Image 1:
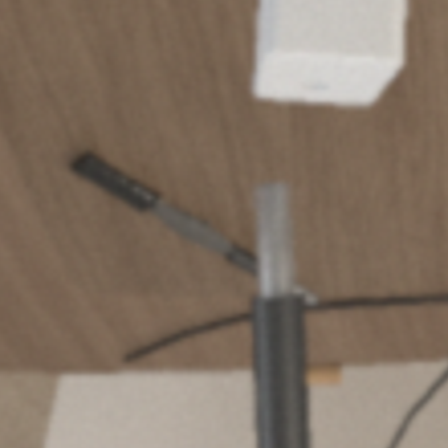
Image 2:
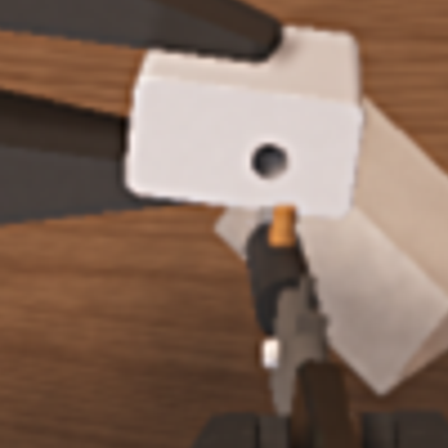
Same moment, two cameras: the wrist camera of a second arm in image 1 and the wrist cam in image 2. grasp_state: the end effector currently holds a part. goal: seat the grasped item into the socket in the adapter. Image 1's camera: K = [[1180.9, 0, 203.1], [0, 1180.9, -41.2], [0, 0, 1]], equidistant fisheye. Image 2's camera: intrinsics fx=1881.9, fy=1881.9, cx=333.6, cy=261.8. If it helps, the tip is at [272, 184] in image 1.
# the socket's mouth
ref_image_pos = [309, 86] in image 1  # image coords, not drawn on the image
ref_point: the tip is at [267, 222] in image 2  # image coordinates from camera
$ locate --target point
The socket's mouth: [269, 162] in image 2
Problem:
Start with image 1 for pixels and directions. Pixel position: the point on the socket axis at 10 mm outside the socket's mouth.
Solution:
[304, 177]
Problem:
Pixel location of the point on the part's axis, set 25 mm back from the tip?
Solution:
[282, 412]
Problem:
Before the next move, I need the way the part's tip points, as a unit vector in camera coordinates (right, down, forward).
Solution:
[-0.04, -0.97, 0.22]
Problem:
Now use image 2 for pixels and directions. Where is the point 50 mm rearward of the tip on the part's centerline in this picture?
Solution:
[298, 359]
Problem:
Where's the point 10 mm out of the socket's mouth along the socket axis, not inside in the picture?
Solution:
[268, 189]
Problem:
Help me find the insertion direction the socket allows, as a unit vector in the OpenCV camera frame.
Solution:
[-0.01, -0.35, 0.94]
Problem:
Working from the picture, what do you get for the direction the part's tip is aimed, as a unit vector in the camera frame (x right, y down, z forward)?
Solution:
[-0.09, -0.25, 0.97]
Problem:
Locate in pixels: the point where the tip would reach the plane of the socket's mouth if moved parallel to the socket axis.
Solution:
[269, 190]
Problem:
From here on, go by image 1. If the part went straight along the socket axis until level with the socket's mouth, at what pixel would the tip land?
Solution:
[278, 85]
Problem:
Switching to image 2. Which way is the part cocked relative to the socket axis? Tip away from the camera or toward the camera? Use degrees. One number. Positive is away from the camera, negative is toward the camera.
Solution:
6
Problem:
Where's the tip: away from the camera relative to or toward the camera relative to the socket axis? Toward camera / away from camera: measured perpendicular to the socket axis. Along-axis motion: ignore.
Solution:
Away
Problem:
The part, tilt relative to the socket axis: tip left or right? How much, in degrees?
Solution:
Left, 4°
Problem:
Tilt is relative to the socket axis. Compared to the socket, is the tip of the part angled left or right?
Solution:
Left.
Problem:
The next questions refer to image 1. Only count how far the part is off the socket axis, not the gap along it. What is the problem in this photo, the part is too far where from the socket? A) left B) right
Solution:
A
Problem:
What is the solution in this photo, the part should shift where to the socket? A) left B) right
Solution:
B
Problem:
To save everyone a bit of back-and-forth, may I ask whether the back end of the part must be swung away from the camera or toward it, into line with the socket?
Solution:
Toward
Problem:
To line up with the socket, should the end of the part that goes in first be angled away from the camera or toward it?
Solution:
away
